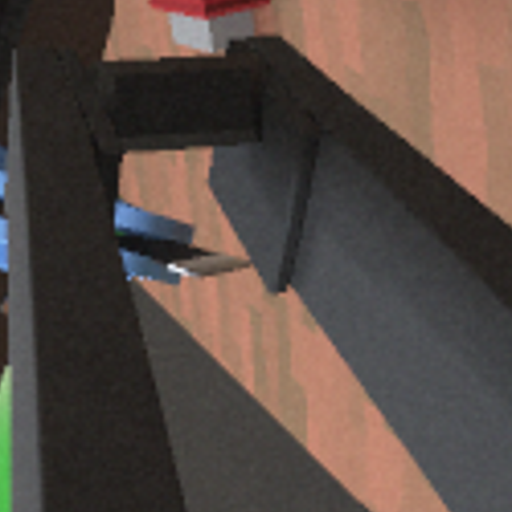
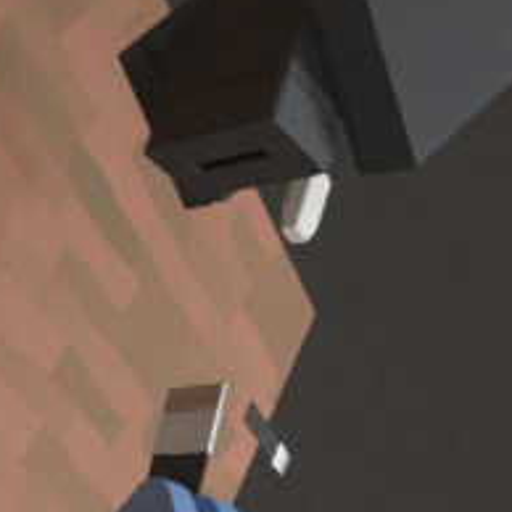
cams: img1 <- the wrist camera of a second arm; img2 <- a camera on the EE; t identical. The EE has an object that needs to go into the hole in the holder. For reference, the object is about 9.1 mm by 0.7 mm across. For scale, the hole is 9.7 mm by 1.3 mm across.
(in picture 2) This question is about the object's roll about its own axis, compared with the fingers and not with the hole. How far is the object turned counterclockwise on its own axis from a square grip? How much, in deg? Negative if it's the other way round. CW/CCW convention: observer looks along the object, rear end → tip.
-24
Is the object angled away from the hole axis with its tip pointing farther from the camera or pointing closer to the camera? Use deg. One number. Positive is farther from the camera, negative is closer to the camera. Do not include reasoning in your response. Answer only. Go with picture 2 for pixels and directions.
9
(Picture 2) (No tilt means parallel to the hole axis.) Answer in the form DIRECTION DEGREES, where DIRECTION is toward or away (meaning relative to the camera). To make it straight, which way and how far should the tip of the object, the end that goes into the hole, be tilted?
toward 9
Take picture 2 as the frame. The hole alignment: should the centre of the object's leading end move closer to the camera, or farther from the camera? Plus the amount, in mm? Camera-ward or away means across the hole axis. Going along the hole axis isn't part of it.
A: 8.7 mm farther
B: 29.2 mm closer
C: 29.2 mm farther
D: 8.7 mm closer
B
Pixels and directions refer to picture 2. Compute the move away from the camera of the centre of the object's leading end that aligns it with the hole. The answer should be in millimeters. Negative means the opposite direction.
-29.2
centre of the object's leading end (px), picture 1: (226, 270)
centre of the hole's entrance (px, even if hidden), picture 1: (127, 111)
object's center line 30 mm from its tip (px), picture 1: (139, 243)
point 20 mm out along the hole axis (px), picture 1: (90, 116)
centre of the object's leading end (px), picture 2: (197, 386)
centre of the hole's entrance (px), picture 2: (230, 162)
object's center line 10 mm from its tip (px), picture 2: (180, 454)
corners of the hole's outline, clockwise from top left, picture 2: (193, 166), (262, 151), (269, 158), (200, 173)
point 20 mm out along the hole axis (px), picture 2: (174, 334)
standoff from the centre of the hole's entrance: 16.0 mm
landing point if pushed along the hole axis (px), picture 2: (231, 278)
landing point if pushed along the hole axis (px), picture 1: (268, 281)
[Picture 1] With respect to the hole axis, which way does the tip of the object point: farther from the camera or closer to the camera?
farther
